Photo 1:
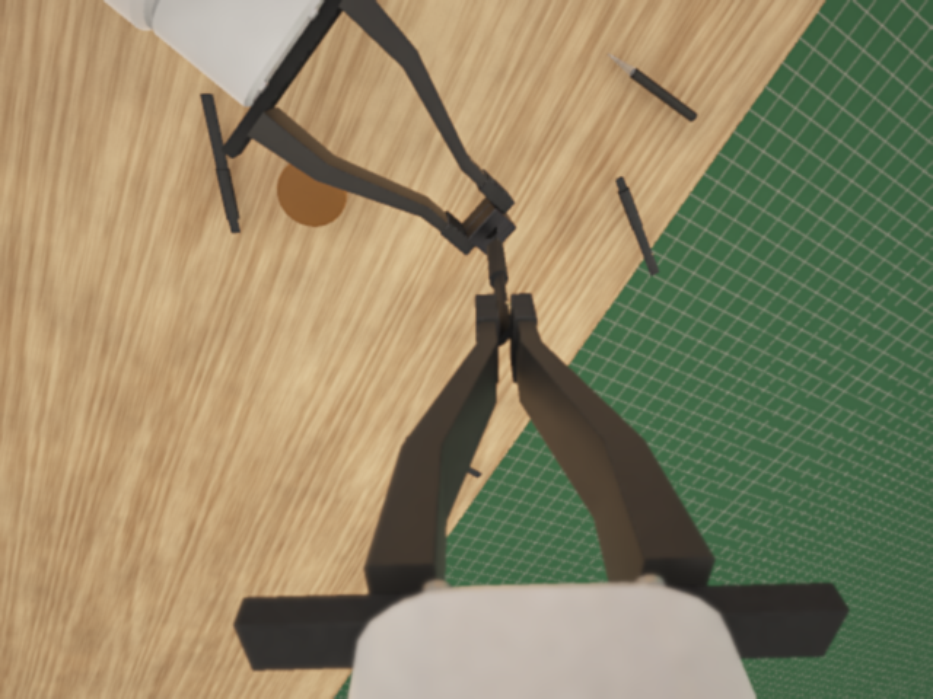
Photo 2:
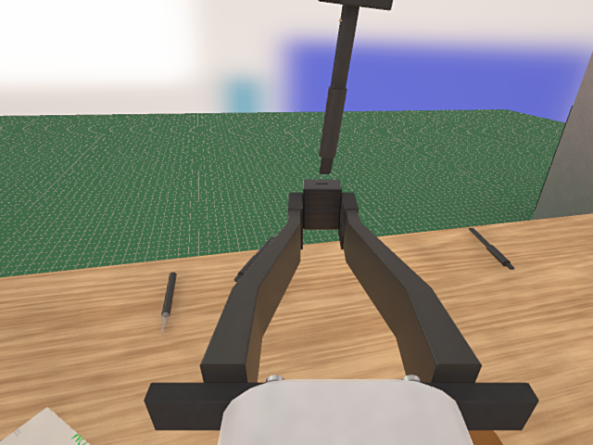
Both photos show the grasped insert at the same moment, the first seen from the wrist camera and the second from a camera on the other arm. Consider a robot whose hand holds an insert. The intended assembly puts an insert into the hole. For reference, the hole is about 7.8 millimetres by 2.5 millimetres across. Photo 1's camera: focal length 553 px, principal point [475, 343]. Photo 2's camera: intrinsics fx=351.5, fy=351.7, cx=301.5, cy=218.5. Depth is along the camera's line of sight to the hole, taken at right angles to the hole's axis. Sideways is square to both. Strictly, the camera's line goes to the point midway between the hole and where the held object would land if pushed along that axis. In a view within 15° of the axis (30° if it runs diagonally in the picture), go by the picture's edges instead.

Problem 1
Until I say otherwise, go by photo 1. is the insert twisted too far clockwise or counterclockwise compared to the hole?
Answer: counterclockwise
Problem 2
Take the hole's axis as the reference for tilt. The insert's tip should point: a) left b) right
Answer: a
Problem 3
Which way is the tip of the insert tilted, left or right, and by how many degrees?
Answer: Right, 7.9 degrees
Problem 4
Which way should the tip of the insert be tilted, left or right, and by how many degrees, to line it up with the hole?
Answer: Left, 7.9 degrees
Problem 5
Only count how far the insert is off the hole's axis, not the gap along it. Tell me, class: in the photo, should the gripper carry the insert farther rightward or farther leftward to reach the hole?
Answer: It should carry it farther rightward.
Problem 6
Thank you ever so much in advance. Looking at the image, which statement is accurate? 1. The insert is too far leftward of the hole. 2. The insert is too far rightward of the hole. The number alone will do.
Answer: 1
